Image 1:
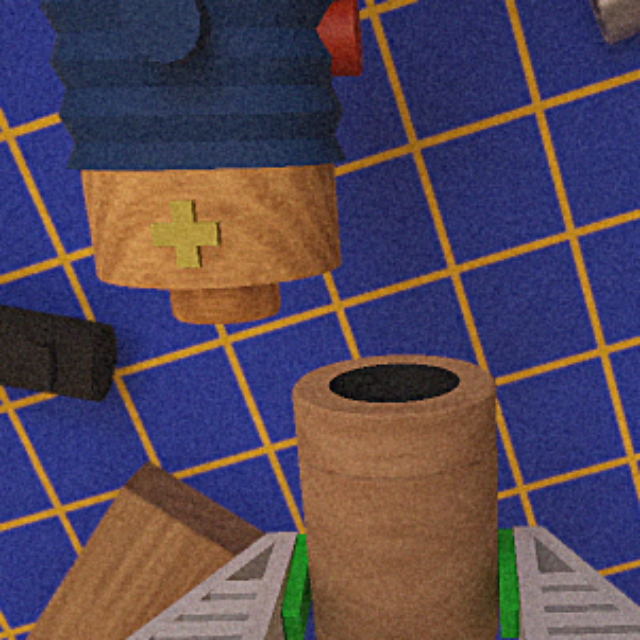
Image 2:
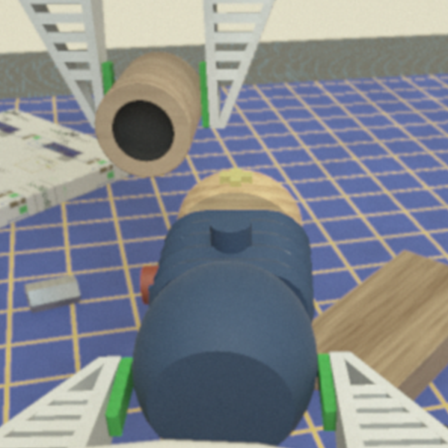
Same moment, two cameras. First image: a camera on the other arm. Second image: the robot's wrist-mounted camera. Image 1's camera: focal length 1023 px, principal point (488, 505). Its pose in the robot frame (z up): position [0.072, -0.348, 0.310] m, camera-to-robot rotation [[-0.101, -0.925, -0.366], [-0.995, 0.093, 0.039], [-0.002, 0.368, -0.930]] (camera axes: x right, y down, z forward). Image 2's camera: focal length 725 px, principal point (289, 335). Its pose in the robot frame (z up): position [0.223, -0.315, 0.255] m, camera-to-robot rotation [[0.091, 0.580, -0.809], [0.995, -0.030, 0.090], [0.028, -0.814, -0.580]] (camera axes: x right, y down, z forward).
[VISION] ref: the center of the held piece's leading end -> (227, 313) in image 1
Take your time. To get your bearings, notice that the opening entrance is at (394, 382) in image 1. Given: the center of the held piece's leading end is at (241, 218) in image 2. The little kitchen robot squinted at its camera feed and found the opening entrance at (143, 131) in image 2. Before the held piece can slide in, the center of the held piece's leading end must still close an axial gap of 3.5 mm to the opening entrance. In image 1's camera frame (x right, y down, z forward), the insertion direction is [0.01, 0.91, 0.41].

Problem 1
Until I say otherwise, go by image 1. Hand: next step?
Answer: Swing the held piece's tail end 2 degrees towards the camera, pivoting on its tip. Move the held piece 20 mm right and 26 mm towards the camera. Then guide it straight in.
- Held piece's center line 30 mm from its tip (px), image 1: (200, 79)
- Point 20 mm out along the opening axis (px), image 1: (385, 212)
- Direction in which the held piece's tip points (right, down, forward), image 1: [0.02, 0.92, 0.38]
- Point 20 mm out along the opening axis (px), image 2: (128, 157)
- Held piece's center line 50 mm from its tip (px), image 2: (230, 322)
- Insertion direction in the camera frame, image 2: [0.00, -0.54, 0.84]
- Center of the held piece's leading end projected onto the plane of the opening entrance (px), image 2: (242, 213)
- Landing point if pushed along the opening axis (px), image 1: (230, 337)
